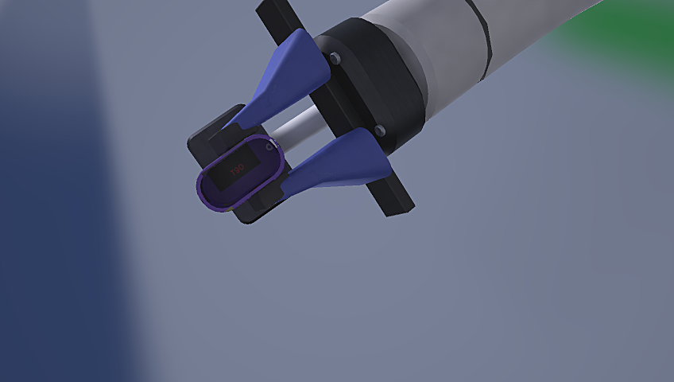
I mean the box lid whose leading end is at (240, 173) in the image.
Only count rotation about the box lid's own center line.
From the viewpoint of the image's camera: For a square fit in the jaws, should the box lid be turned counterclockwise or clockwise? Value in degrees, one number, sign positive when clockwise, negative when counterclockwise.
3
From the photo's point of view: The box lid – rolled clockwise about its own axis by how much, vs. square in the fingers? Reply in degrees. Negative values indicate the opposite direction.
-3
